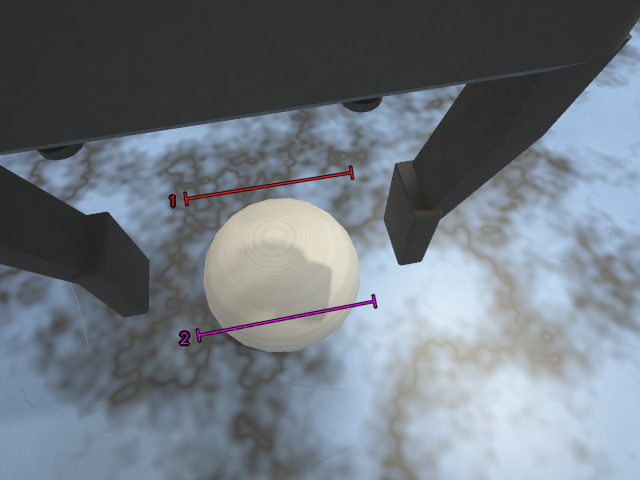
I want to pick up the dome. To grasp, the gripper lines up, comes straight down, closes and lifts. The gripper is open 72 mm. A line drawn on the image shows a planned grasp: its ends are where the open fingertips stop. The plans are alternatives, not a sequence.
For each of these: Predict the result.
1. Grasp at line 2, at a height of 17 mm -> It slips out of the fingers as they lift.
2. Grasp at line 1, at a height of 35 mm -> The fingers miss it, and close on air.
